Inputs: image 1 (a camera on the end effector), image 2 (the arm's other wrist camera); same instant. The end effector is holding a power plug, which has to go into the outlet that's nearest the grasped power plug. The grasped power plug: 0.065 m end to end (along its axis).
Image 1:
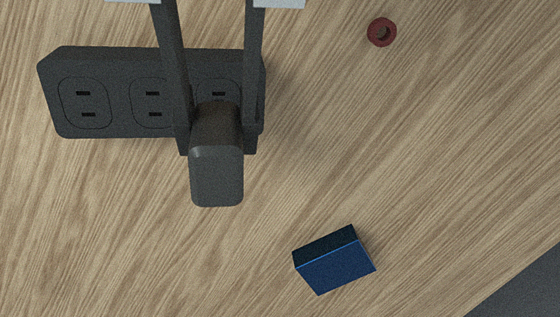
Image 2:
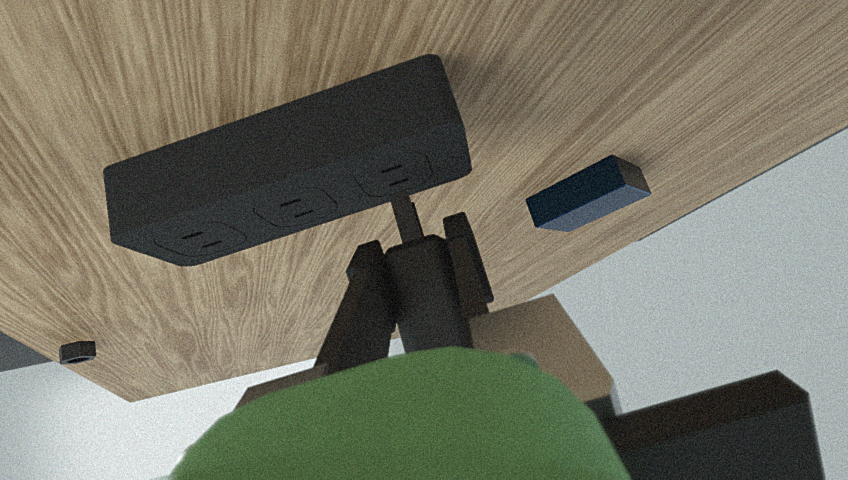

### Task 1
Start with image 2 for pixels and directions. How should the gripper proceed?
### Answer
It's lined up and straight, so slide it straight in.
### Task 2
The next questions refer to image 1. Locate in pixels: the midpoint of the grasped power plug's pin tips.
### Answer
(218, 110)
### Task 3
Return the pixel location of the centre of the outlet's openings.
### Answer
(218, 104)
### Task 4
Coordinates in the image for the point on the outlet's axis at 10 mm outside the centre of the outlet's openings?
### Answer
(218, 111)
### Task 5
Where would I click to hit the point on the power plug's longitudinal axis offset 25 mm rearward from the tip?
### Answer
(218, 133)
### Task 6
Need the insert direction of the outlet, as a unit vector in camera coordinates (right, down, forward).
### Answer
[-0.12, -0.54, 0.83]
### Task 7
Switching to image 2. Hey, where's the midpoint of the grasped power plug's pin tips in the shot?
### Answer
(401, 198)
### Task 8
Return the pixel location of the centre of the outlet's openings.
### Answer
(395, 175)
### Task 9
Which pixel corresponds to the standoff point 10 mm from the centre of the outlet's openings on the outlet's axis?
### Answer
(402, 202)
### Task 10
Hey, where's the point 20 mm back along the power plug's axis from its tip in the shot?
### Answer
(417, 253)
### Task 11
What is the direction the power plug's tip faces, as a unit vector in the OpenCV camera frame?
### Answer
[-0.27, -0.92, 0.29]
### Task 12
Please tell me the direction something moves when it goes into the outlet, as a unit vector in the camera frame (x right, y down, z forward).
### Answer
[-0.27, -0.92, 0.29]
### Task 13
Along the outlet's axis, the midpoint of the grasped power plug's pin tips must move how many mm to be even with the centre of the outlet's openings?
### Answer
8.6 mm
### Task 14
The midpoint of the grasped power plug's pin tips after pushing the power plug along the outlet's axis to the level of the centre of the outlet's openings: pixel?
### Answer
(395, 176)
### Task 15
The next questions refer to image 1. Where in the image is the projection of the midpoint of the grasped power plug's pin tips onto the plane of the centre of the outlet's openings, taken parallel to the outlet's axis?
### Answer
(218, 104)
